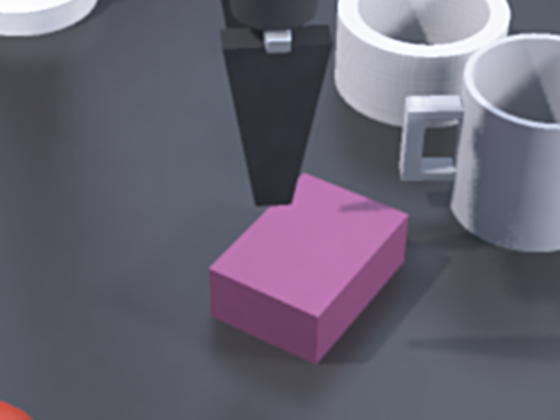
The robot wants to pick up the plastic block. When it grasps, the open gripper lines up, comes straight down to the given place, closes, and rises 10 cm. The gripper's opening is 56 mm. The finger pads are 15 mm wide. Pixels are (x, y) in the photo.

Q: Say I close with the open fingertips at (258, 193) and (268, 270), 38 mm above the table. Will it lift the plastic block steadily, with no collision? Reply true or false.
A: false
